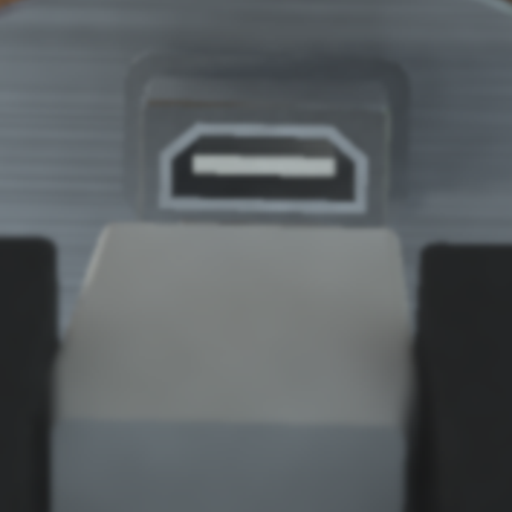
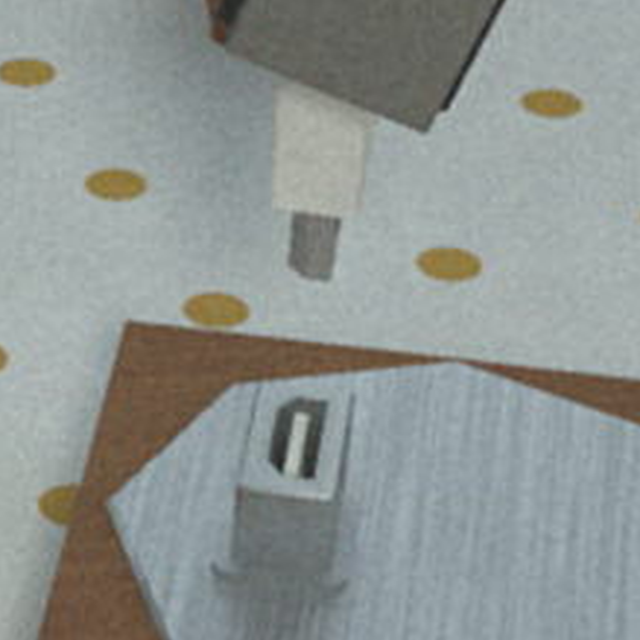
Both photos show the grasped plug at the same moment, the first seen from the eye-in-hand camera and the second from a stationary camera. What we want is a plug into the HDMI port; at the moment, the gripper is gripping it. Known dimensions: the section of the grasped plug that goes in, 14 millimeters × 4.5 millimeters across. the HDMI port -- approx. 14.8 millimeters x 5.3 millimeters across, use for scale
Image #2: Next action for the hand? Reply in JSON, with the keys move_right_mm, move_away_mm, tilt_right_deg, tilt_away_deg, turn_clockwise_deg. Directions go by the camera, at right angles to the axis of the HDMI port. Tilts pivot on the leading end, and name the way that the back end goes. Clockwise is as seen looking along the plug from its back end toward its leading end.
{"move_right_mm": -0.2, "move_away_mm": 0.1, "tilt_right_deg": 0, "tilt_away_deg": 0, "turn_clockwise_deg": 0}
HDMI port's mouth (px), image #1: [263, 168]
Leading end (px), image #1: [253, 252]
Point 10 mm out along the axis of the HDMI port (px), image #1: [260, 199]
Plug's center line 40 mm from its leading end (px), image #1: [230, 466]
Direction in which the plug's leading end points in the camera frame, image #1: [0.00, -0.14, 0.99]
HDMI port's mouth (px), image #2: [296, 437]
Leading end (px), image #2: [314, 244]
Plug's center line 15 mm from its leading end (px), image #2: [326, 117]
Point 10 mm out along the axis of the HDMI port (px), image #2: [303, 359]
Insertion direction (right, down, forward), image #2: [0.02, 0.83, 0.56]
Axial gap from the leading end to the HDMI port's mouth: 24.2 mm
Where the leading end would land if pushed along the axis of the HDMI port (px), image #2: [298, 438]
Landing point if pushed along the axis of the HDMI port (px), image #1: [262, 170]
